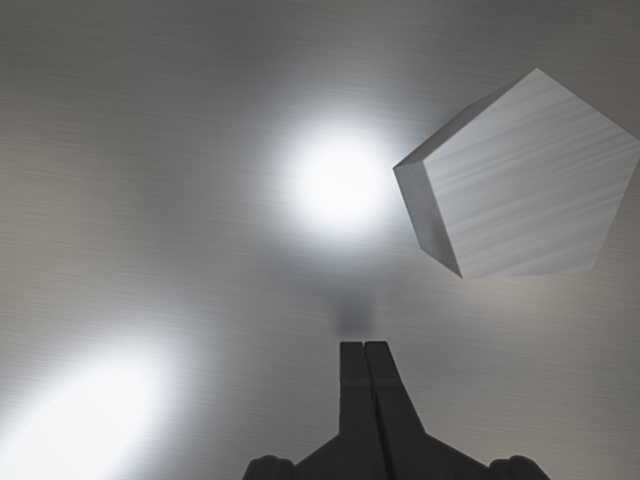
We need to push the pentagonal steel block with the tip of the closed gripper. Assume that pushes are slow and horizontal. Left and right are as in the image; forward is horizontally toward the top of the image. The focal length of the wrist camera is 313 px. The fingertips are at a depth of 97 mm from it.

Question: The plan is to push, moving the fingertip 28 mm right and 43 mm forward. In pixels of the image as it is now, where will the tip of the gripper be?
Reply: (464, 227)

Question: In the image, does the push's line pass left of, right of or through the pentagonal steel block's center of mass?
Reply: Through it

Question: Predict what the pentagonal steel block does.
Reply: It slides along with almost no turn.

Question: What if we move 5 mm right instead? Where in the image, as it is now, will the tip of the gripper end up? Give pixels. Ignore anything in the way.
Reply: (378, 364)

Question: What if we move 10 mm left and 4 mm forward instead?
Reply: (332, 351)
